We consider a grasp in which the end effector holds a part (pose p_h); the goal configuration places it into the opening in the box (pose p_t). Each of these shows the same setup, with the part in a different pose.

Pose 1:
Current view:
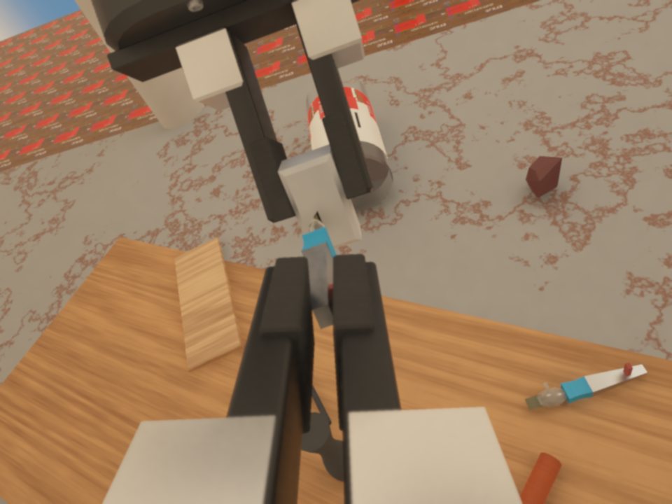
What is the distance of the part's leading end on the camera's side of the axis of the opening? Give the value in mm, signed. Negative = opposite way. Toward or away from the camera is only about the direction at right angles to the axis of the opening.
0.0
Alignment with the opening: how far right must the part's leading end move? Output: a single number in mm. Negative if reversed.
0.2
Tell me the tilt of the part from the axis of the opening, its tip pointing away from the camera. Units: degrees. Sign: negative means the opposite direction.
5
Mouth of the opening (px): (318,222)
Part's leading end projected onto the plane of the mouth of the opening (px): (318,221)
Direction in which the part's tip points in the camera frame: [-0.05, -0.35, 0.93]
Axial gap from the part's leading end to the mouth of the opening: 1.6 mm

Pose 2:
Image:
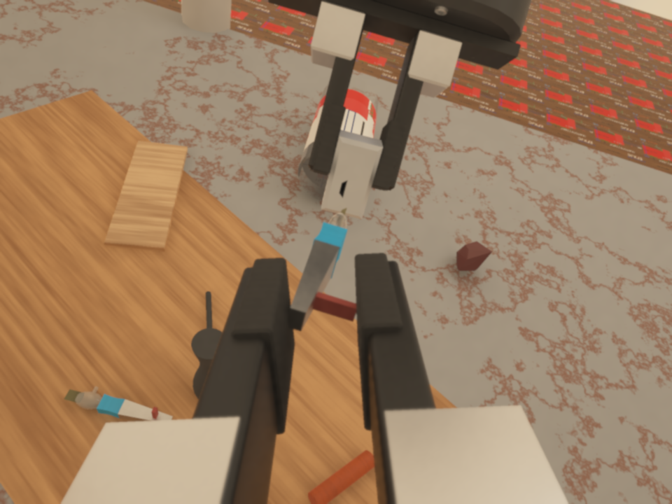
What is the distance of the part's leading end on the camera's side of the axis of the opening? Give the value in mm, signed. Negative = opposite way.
5.0
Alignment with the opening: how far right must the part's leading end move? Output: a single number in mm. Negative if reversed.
-0.6
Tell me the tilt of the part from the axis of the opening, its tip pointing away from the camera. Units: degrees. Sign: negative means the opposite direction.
1
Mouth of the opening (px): (342,188)
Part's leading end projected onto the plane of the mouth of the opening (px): (344,177)
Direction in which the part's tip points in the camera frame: [0.16, -0.40, 0.90]
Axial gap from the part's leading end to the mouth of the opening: 46.4 mm

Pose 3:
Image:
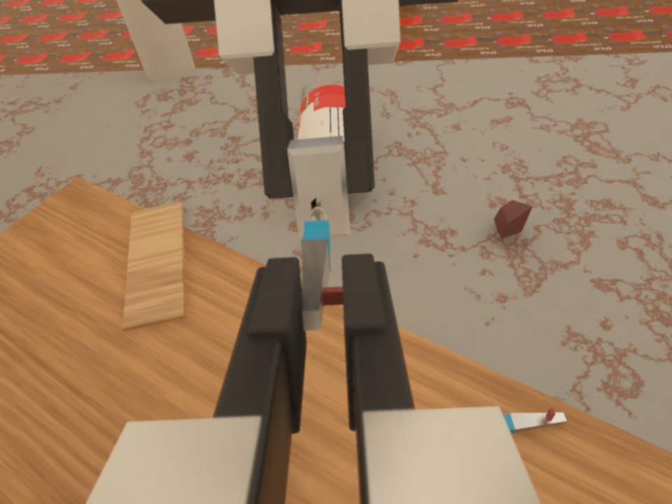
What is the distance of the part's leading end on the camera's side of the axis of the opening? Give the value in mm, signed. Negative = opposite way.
1.0
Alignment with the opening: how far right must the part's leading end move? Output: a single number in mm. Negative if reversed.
-1.8
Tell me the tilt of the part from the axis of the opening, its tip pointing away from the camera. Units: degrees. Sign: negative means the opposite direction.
0
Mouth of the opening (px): (314,208)
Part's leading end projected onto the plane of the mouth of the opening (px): (319,206)
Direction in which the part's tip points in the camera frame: [-0.01, -0.43, 0.90]
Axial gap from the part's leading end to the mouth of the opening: 3.4 mm

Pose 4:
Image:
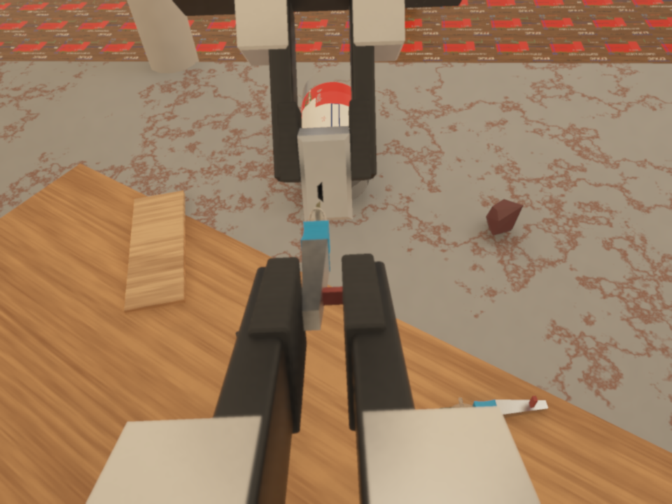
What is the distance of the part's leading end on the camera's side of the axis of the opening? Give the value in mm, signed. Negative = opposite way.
-0.2
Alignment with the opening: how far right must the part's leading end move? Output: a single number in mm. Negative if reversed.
0.0
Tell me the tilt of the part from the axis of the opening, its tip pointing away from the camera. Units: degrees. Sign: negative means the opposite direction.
0
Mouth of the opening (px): (320,192)
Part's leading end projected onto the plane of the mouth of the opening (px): (320,192)
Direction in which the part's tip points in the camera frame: [-0.01, -0.43, 0.90]
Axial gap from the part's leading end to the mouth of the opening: 19.0 mm

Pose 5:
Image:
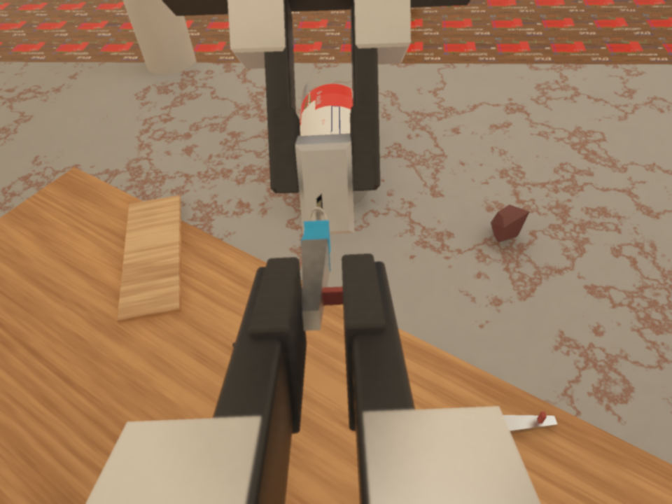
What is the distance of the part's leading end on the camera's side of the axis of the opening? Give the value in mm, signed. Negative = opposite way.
0.0
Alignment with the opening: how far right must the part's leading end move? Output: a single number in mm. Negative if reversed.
0.0
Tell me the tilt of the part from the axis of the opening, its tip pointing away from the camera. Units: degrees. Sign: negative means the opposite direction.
0
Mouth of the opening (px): (319,204)
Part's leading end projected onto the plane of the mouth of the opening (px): (319,204)
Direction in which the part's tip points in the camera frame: [-0.01, -0.43, 0.90]
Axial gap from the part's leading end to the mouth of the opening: 5.2 mm
